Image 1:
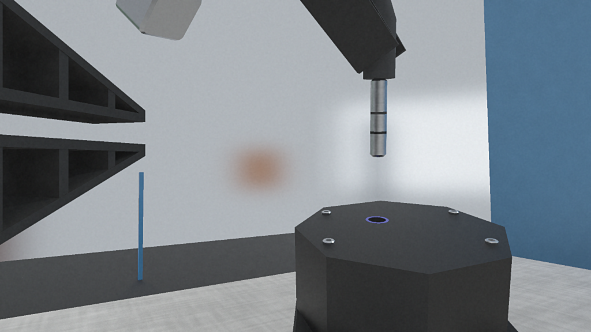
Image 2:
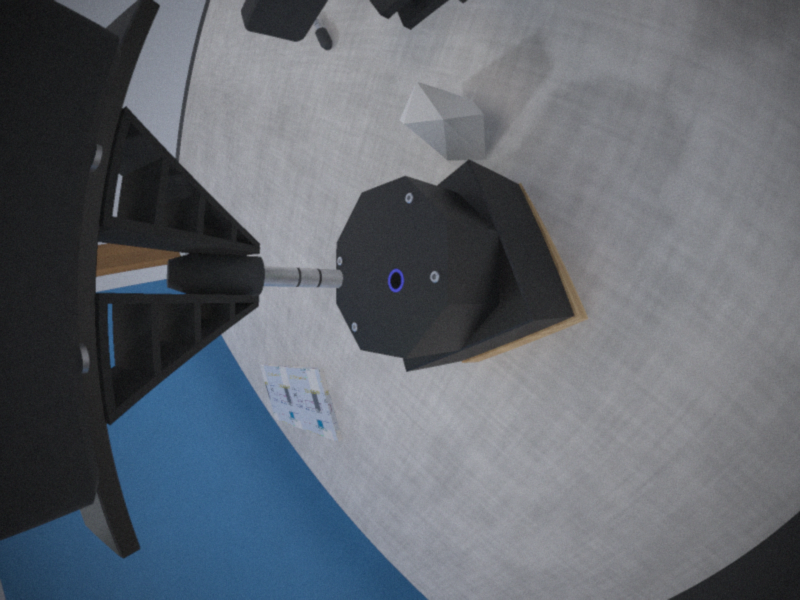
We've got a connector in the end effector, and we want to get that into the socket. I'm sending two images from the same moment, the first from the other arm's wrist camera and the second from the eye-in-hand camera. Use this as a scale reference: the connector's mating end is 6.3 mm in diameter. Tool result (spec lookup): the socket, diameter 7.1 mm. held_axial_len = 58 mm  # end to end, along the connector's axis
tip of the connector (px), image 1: (377, 156)
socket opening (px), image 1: (377, 219)
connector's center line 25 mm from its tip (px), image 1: (378, 91)
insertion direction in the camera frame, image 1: [0.02, 0.99, 0.15]
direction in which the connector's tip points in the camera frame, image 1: [0.02, 0.99, 0.15]
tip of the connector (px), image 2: (340, 279)
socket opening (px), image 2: (395, 280)
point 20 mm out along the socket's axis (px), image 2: (353, 278)
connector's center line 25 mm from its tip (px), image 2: (273, 276)
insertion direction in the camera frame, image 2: [0.75, 0.00, 0.66]
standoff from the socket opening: 25.7 mm
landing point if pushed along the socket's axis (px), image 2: (395, 281)
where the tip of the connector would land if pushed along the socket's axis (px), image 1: (377, 219)
